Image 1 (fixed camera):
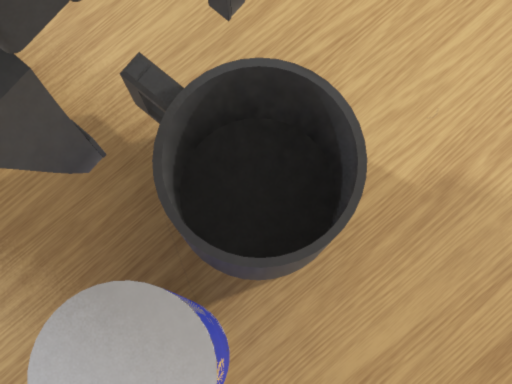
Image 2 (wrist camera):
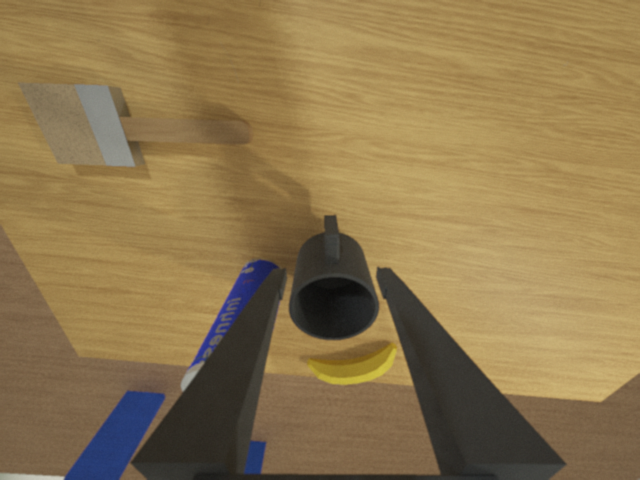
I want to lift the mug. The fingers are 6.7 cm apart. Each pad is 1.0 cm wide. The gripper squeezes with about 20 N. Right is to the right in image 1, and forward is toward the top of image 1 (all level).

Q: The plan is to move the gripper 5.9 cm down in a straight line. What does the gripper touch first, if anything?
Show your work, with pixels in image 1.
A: Path of the gripper's tip: (158, 78) to (174, 121)
Height above the table: 8.5 cm to 2.6 cm
Nothing is in the way.
Answer: Nothing
